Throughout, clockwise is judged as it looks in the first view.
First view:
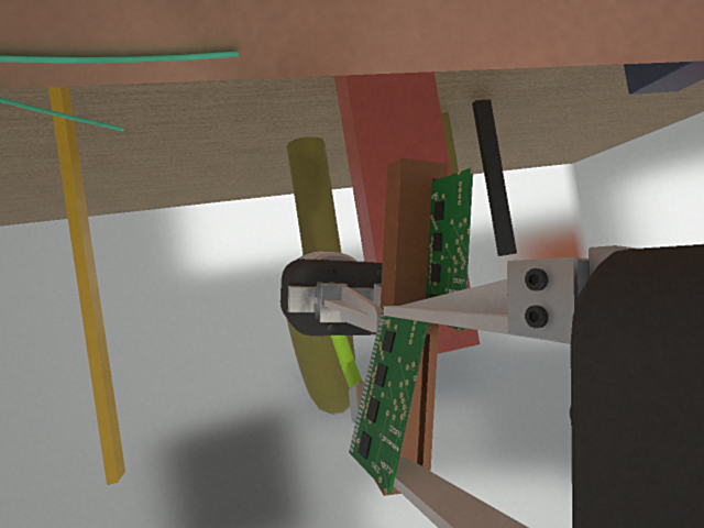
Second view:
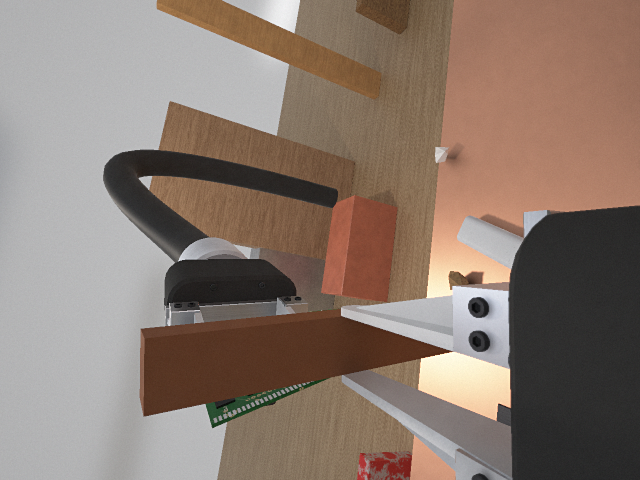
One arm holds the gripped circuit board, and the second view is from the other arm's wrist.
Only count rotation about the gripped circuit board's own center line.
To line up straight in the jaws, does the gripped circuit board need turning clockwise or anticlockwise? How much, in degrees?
14 degrees anticlockwise

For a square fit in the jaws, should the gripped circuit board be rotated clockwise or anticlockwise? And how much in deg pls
14 degrees anticlockwise
